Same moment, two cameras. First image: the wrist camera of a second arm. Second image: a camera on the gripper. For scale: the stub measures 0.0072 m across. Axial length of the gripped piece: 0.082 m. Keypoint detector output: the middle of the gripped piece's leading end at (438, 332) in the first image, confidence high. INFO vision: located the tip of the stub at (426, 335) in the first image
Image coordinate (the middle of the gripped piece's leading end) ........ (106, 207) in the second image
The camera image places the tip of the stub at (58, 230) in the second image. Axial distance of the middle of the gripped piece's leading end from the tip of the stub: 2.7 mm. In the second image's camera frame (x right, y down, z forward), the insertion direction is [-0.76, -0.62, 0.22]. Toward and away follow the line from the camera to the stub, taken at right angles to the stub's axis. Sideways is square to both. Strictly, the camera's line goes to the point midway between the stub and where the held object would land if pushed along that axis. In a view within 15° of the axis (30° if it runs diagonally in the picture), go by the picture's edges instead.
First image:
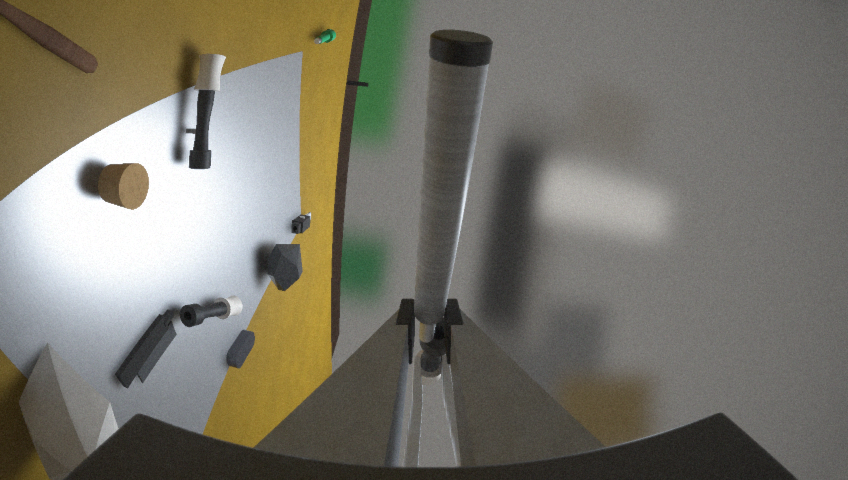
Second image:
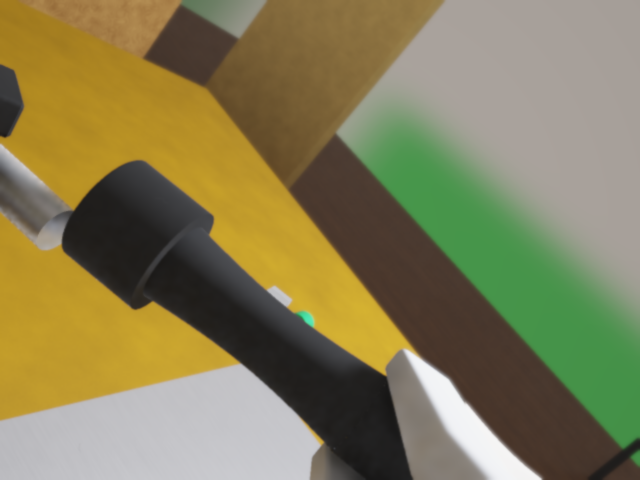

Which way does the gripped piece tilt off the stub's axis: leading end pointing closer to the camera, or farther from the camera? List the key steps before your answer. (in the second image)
If it were straight, the gripped piece would be seen about 62° from end-on
It's seen about 69° from end-on
Its rear end leans 69 - 62 = 7° farther from the camera, so its leading end points closer to the camera
Answer: closer

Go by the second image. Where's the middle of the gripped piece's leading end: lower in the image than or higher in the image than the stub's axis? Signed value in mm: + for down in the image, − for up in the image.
-7.0
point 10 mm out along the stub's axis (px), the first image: (425, 344)
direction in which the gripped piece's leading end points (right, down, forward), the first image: [0.08, -0.59, -0.80]
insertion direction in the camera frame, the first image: [0.07, -0.68, -0.73]
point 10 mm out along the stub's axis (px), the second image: (105, 274)
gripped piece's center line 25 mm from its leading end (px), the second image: (239, 314)
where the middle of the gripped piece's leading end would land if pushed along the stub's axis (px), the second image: (94, 196)
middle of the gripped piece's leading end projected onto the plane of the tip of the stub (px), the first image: (438, 330)

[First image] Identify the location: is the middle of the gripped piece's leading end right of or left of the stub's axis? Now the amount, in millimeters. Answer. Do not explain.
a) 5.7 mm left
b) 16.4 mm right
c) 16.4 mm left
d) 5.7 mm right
d

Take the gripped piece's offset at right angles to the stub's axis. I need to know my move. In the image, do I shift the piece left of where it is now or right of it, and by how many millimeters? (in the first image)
Left of it, 5.7 mm

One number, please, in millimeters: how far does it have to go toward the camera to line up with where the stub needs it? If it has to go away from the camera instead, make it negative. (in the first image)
+4.2 mm

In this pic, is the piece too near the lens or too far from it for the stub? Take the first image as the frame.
Too far

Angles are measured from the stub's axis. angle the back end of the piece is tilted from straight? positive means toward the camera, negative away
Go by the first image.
-7°
